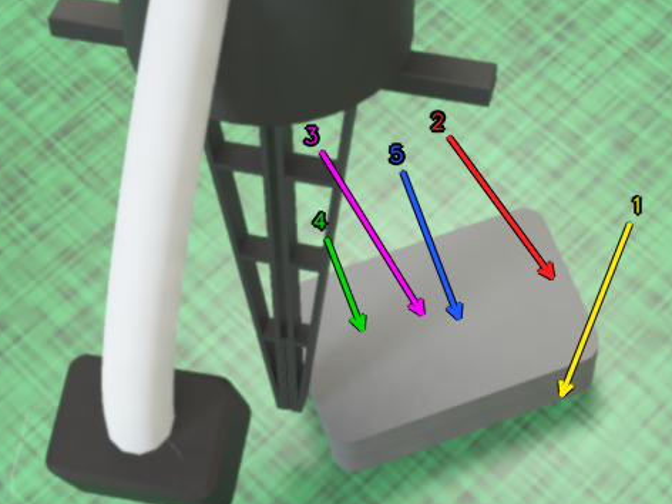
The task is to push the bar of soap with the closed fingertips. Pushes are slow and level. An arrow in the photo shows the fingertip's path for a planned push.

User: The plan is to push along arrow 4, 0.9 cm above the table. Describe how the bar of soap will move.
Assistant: It slides, and turns counterclockwise by about 15° (seen from above).
